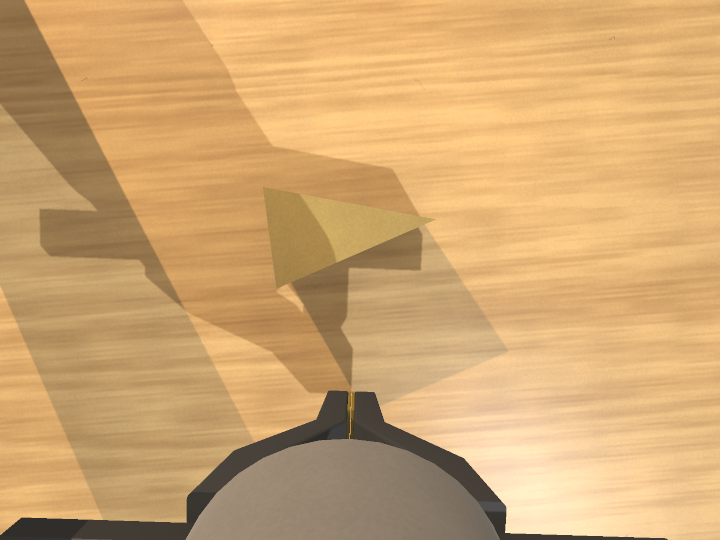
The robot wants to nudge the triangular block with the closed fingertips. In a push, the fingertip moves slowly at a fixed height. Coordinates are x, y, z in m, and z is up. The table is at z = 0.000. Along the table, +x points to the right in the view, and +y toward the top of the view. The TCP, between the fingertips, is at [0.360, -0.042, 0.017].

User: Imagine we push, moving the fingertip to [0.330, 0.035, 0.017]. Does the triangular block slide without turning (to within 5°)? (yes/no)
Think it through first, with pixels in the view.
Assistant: The push goes from [350, 416] to [262, 199].
In the view, it goes mostly up.
The center of mass is at [328, 232].
The push's line passes left of the center of mass.
Pushing up, left of the center of mass, turns it clockwise.
Answer: no
